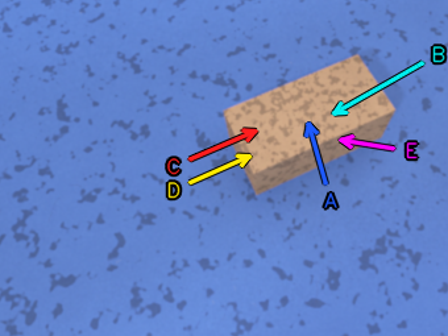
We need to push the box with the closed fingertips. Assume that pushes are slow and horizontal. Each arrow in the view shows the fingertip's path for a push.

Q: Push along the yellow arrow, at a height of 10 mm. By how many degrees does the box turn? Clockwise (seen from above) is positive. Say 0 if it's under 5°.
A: 0
